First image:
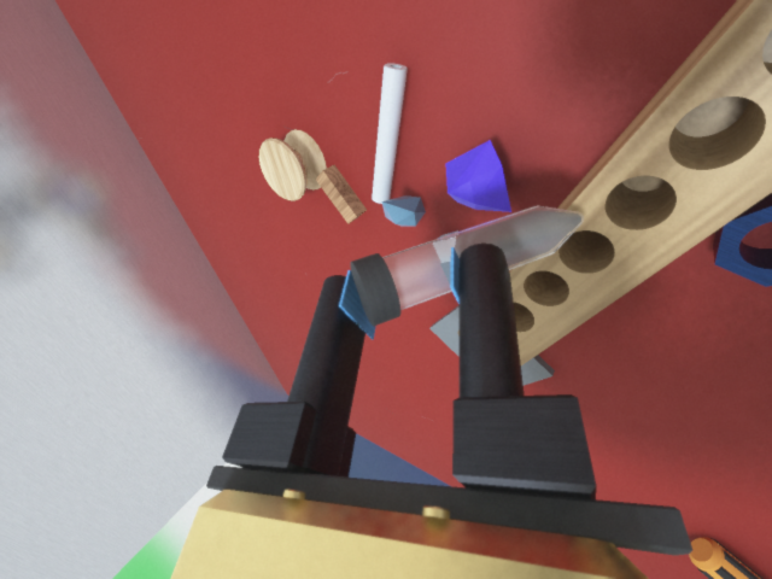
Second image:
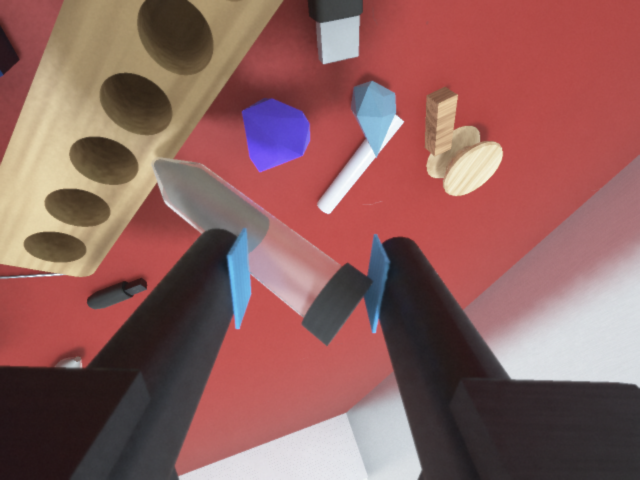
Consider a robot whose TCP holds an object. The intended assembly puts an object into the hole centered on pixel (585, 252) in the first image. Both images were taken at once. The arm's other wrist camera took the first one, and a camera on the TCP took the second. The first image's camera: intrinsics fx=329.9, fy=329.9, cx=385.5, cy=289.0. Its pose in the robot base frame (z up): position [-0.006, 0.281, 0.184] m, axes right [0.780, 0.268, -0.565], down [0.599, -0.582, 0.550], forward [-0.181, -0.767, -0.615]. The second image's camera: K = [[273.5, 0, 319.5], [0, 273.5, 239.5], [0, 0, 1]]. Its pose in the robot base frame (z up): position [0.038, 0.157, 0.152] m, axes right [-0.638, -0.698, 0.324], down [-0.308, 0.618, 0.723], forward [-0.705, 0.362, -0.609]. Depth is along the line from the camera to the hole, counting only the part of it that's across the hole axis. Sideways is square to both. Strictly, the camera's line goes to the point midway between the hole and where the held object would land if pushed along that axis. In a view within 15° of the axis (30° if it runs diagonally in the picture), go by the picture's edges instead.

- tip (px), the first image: (578, 217)
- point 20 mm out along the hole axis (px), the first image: (575, 277)
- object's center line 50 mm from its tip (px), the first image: (464, 258)
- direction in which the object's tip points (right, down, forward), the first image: [0.93, -0.33, 0.19]
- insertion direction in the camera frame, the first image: [0.56, -0.55, 0.61]
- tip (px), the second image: (157, 163)
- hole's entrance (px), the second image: (138, 106)
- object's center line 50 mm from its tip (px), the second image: (253, 237)
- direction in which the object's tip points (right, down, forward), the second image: [-0.78, -0.56, 0.26]
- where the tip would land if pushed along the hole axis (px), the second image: (158, 154)
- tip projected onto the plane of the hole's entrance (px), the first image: (581, 211)

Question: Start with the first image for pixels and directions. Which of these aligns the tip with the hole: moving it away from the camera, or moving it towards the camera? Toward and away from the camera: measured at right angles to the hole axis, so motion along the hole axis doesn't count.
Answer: away

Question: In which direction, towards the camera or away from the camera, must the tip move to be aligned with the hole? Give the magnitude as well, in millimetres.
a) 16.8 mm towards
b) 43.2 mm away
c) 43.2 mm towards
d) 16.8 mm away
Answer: d

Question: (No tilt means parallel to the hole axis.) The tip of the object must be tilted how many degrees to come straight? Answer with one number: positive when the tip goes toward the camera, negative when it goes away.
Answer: -7.5°

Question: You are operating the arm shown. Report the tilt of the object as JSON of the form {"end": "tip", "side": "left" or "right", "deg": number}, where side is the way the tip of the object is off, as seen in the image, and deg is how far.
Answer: {"end": "tip", "side": "right", "deg": 34.2}

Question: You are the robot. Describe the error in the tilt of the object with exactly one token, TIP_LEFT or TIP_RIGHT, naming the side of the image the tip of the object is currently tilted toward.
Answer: TIP_RIGHT

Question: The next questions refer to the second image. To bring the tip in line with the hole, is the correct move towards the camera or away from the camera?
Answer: towards

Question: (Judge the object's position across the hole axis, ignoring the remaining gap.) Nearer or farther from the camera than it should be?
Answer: farther
